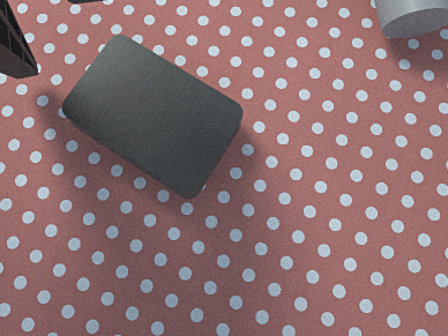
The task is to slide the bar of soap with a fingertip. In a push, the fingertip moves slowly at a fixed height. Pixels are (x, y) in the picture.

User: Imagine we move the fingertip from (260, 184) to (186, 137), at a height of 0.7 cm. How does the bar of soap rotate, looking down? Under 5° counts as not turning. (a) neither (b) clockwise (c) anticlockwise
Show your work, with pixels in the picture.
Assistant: In the picture, it goes mostly left.
The center of mass is at (153, 115).
The push's line passes through the center of mass.
Pushing left, through the center of mass, slides it with almost no turn.
Answer: a
